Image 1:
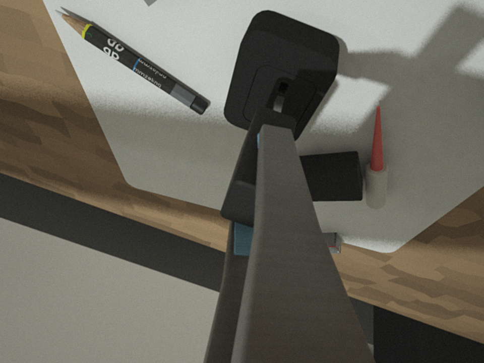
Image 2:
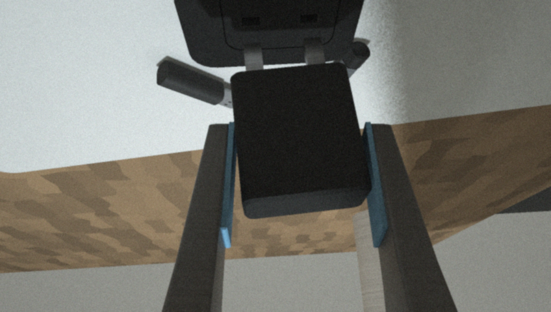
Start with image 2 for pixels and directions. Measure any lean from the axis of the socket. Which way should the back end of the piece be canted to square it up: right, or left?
It should be canted left.

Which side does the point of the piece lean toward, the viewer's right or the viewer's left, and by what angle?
The viewer's left, 3°
